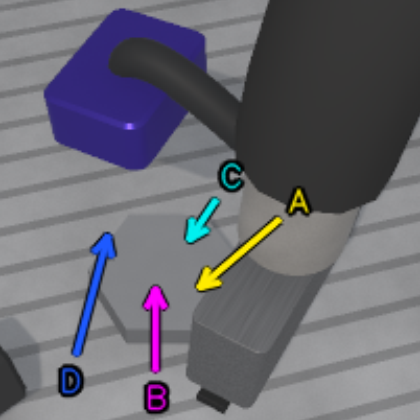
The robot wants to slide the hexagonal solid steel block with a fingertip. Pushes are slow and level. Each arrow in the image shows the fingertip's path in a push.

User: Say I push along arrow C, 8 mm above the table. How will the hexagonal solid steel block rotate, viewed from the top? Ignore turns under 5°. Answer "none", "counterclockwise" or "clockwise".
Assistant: none
